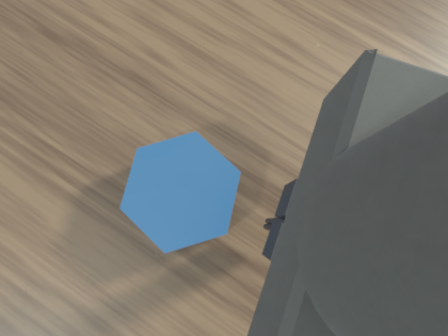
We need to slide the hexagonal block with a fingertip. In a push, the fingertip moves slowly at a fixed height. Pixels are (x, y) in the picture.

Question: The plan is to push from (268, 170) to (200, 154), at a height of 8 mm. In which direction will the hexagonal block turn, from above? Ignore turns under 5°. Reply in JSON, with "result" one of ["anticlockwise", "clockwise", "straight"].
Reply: {"result": "anticlockwise"}

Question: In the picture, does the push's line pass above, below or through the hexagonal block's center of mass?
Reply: Above it

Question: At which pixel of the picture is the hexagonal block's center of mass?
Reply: (183, 192)

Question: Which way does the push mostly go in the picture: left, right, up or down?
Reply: left
